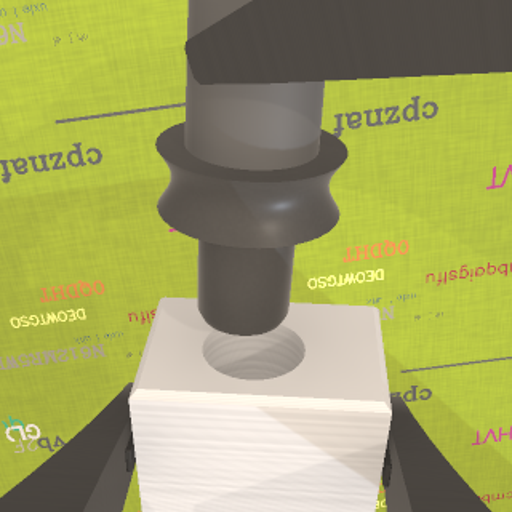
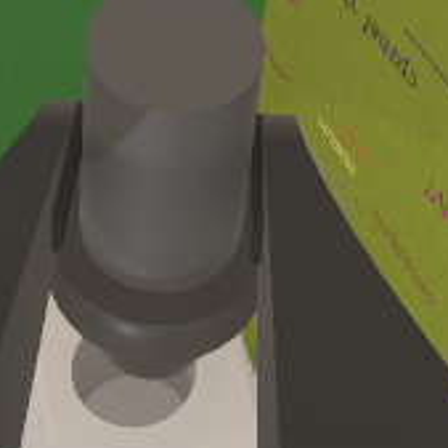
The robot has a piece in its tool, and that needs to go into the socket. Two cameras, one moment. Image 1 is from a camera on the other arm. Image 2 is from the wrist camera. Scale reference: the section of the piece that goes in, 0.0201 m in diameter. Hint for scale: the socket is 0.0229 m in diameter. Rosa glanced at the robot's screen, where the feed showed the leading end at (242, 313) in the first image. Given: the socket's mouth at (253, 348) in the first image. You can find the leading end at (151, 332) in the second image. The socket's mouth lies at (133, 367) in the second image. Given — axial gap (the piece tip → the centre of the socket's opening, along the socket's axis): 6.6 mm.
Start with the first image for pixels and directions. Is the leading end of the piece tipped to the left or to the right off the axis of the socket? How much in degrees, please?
Left, 2°

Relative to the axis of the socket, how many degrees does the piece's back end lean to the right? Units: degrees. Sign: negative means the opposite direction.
2

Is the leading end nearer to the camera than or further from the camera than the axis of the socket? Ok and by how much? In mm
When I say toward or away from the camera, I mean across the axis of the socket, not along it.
Further, 4.1 mm

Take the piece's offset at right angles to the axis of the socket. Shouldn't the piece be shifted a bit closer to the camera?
Yes
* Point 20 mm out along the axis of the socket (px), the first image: (255, 269)
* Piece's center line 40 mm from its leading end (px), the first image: (252, 131)
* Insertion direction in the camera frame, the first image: [0.00, 0.79, 0.62]
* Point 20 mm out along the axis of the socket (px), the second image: (133, 311)
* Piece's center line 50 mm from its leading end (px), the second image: (164, 174)
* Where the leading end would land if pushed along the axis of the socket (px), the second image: (151, 350)
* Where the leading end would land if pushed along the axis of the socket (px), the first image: (242, 337)

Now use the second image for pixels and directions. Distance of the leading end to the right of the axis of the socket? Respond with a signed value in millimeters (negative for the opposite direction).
3.2

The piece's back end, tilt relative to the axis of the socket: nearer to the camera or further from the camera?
Nearer

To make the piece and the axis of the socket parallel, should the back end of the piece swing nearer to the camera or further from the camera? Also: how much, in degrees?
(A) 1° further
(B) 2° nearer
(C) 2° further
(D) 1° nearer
C
